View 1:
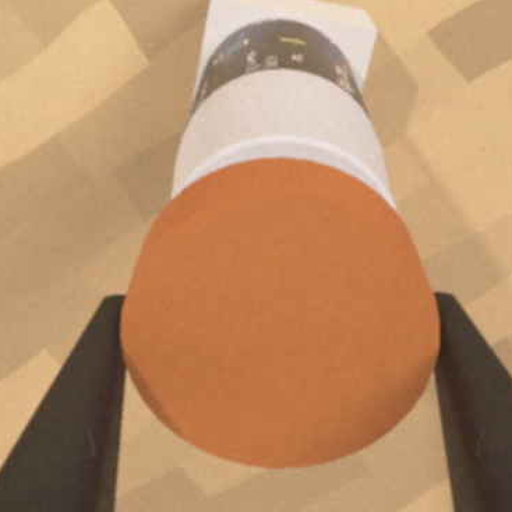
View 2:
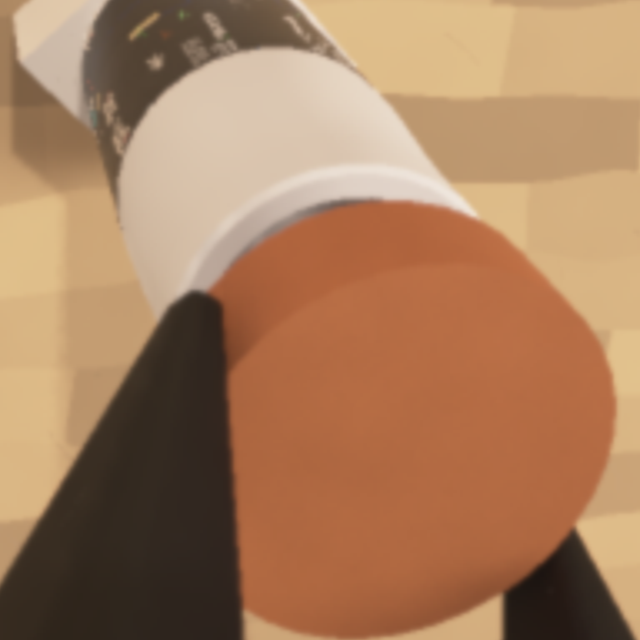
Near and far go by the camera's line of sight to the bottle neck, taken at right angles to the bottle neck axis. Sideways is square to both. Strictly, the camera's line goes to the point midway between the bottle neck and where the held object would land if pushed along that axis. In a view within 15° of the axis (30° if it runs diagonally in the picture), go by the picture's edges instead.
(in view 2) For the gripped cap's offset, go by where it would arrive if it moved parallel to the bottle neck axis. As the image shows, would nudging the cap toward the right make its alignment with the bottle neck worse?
No
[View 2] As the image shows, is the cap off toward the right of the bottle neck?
No
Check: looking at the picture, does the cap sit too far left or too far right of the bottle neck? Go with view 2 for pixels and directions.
Too far left
